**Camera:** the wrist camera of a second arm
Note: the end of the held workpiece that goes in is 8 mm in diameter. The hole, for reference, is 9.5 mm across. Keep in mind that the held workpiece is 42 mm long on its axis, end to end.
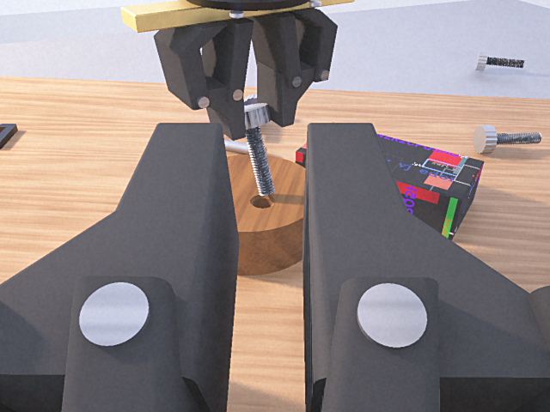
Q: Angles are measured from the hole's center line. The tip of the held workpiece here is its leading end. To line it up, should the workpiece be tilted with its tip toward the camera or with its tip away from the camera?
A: Tilt it 14° with its tip away from the camera.

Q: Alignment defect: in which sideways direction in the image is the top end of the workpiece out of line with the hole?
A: Left

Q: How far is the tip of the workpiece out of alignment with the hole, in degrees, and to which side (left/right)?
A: 12 degrees, right

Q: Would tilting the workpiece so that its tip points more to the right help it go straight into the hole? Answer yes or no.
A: no

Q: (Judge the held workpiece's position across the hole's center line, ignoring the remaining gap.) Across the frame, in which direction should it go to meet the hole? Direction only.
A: left

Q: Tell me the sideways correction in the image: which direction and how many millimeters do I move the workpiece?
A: Left, 2.2 mm

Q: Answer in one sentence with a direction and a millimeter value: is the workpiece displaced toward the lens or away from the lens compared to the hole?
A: It is displaced 3.6 mm away from the lens.
